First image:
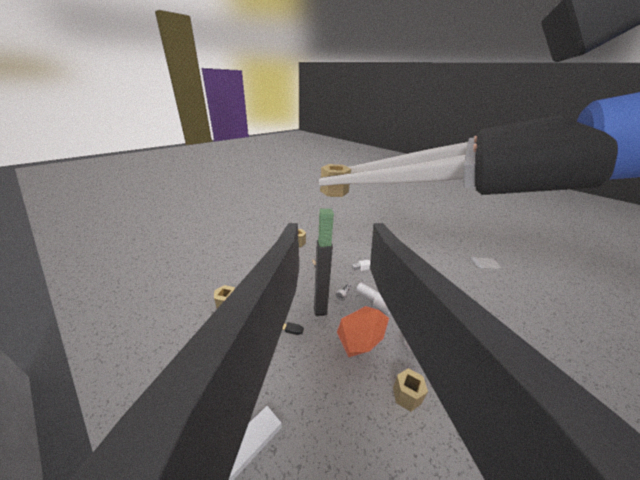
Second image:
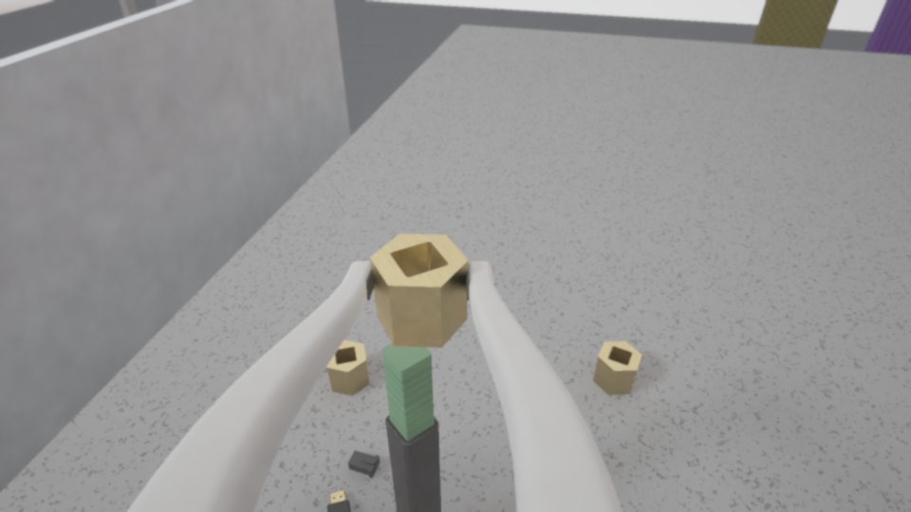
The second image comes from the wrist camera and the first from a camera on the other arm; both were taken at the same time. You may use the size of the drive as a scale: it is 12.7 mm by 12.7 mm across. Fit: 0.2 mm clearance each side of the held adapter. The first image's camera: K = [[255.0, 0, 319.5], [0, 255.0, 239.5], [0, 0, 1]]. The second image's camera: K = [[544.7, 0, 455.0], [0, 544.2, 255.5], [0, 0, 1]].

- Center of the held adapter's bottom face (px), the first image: [334, 192]
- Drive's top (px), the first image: [326, 211]
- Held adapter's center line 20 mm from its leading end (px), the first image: [336, 171]
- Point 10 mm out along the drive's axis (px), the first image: [327, 202]
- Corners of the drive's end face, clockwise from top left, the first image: [319, 208], [331, 208], [334, 213], [321, 214]
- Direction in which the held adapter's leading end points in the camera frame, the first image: [-0.04, 0.84, 0.54]
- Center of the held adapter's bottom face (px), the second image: [421, 319]
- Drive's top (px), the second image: [406, 351]
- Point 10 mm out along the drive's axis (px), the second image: [404, 330]
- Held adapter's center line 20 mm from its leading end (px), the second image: [419, 268]
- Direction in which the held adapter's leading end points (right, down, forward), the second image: [0.00, 0.80, 0.60]
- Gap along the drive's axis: 19.2 mm
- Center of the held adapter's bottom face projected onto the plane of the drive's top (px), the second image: [424, 361]
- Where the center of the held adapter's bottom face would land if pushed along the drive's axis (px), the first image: [333, 209]

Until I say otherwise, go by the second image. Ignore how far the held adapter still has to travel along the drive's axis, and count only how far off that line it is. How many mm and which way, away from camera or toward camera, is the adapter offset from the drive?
5.0 mm toward the camera.

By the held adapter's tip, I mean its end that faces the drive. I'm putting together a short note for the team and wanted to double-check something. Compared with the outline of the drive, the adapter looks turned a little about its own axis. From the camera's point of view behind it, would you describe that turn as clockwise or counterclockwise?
Clockwise

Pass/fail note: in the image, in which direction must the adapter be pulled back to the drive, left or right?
Left

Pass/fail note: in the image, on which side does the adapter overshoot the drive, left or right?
Right
